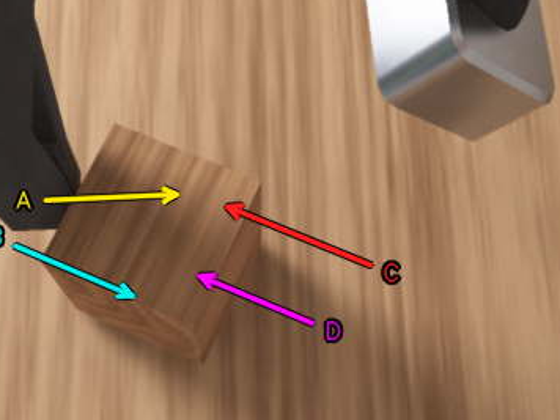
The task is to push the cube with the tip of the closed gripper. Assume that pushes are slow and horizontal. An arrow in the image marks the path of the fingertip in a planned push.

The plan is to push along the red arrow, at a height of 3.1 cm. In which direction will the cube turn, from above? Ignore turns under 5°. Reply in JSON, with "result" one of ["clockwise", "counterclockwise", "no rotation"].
{"result": "counterclockwise"}
